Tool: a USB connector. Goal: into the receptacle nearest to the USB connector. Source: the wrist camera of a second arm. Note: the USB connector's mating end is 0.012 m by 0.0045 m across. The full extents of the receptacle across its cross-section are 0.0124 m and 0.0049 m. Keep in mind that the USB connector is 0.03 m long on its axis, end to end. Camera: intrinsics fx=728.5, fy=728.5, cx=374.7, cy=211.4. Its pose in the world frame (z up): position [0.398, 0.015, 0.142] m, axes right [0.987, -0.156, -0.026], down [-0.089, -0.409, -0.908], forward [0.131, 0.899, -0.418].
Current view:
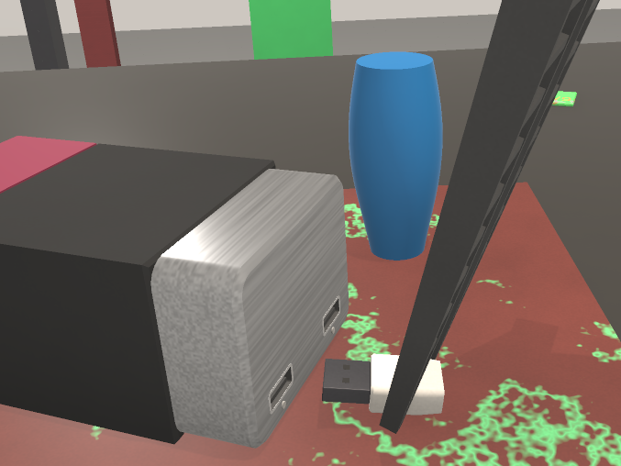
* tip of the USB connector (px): (323, 379)
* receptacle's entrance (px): (281, 388)
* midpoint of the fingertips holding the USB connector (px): (405, 397)
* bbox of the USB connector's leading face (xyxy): [321, 357, 325, 401]
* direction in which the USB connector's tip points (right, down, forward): [-1.00, -0.07, -0.04]
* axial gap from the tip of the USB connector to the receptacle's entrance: 9.3 mm
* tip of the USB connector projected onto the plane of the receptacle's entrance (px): (290, 373)

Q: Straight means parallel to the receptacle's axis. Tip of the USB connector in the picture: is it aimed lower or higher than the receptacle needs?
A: lower

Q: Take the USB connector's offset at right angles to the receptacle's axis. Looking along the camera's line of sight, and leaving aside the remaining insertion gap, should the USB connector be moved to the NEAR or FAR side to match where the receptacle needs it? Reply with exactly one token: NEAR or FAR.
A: NEAR

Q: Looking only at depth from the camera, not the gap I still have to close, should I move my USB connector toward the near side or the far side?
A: Toward the near side.

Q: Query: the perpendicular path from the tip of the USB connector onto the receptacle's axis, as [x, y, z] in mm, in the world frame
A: [-2.6, -5.0, -0.6]

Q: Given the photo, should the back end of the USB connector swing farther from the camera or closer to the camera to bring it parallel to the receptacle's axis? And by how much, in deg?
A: 18 deg closer

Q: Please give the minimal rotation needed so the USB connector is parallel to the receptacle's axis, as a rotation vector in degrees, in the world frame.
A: [-3, -6, -18]

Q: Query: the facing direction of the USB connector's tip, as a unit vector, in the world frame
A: [-0.98, 0.15, 0.11]

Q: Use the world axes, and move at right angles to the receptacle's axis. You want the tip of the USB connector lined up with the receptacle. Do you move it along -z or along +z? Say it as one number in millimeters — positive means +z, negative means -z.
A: -0.6

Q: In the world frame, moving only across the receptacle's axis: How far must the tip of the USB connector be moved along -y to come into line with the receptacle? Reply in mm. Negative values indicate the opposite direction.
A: 5.0
